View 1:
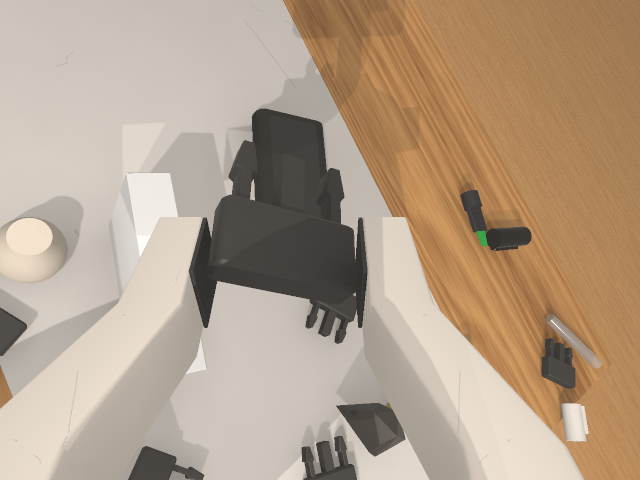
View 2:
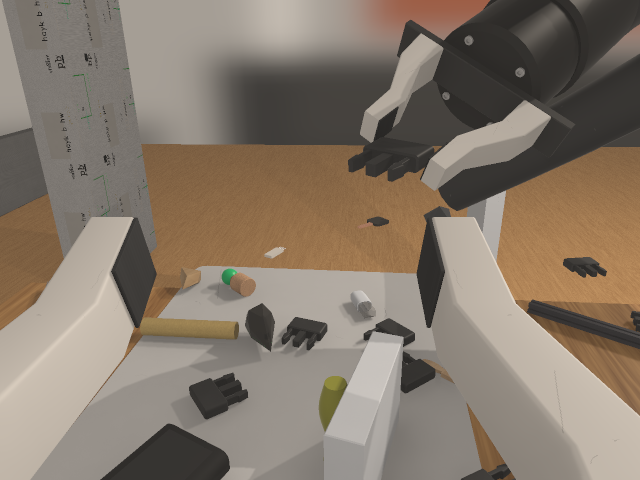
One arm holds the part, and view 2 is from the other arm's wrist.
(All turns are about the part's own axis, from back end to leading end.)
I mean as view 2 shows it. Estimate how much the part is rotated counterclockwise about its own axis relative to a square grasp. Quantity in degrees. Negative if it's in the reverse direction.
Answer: 26
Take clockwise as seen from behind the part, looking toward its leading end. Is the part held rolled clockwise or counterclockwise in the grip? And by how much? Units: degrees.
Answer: clockwise, 26 degrees
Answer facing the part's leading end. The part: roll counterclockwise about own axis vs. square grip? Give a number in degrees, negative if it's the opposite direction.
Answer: 26
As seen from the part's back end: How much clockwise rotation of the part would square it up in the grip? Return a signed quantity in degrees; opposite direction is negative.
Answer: -26
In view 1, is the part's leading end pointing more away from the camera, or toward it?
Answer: away
